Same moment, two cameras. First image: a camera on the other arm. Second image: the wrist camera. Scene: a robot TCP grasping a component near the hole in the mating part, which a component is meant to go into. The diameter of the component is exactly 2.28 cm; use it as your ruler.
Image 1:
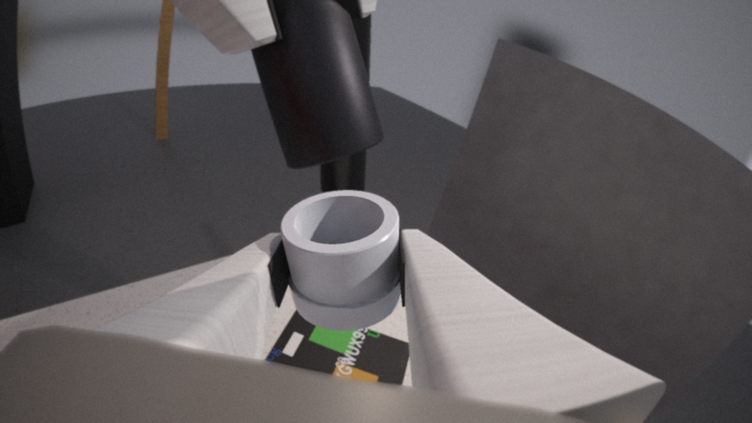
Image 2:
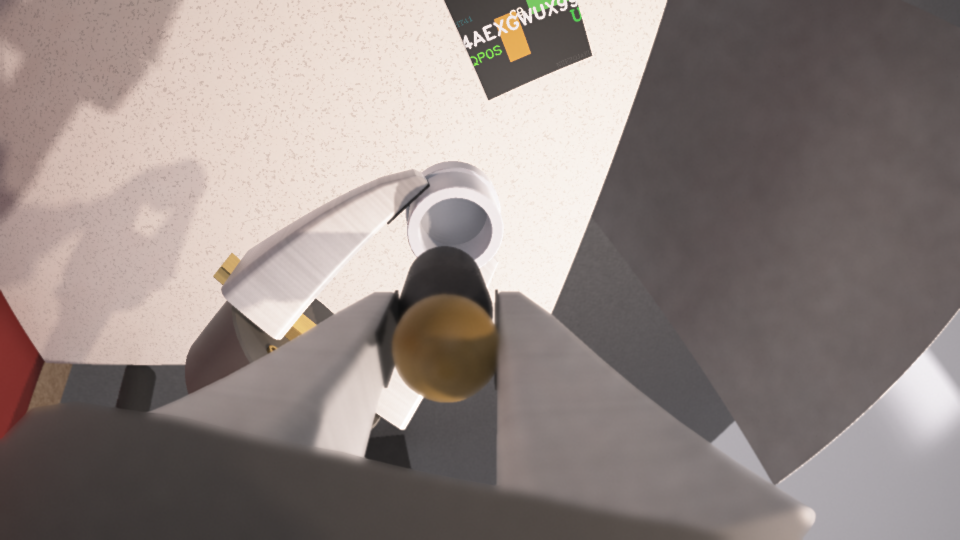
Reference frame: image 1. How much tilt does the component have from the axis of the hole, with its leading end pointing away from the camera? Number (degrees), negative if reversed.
-12
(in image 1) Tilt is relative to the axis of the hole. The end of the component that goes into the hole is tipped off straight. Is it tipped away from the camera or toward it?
toward
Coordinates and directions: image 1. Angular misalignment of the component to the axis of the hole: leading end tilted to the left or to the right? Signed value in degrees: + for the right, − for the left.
+12
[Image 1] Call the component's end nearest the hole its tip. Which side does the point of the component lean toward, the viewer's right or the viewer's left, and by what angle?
The viewer's right, 12°
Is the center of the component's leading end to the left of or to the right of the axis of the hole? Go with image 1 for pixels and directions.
right
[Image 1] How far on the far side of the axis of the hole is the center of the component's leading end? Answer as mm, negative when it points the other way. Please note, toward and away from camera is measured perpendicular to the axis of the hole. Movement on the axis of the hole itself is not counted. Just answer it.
-8
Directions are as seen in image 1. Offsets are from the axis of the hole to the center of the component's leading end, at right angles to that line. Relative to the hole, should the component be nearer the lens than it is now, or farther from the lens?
Farther
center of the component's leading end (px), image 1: [335, 151]
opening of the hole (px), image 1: [338, 217]
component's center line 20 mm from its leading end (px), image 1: [310, 67]
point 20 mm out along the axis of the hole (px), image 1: [331, 149]
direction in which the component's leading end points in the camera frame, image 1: [0.26, 0.90, 0.35]
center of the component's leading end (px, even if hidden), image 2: [444, 283]
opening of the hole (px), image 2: [455, 232]
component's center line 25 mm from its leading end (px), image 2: [445, 308]
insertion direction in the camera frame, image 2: [-0.11, -0.50, 0.86]
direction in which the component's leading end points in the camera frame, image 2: [-0.10, -0.23, 0.97]
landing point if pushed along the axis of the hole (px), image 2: [442, 250]
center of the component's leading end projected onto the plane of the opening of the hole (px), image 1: [343, 232]
